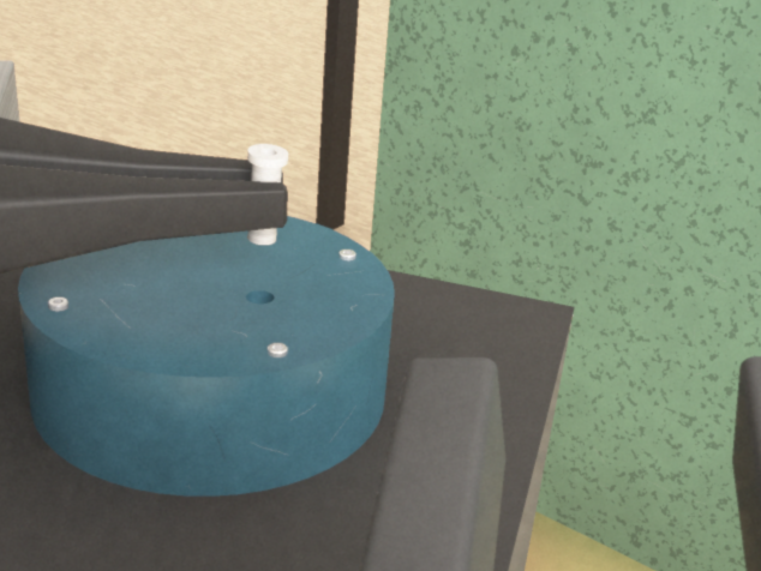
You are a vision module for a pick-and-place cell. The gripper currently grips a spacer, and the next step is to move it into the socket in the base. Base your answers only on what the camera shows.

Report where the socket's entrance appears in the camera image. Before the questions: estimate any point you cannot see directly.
[260, 297]

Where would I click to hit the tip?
[261, 238]

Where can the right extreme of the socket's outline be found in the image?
[274, 297]

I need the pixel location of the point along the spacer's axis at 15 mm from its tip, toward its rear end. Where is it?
[265, 182]

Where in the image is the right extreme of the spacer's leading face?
[276, 239]

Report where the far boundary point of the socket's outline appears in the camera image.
[260, 290]

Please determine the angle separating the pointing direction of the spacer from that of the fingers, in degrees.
93

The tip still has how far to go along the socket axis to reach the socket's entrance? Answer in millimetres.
16 mm

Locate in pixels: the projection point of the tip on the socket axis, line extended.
[261, 238]

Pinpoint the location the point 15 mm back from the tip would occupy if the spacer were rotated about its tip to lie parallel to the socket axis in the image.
[263, 181]

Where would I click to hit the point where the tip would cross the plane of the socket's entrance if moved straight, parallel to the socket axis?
[260, 297]

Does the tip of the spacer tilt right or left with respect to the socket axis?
left

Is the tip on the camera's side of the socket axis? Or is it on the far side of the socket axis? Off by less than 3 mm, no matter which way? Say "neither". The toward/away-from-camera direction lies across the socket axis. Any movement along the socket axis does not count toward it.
neither
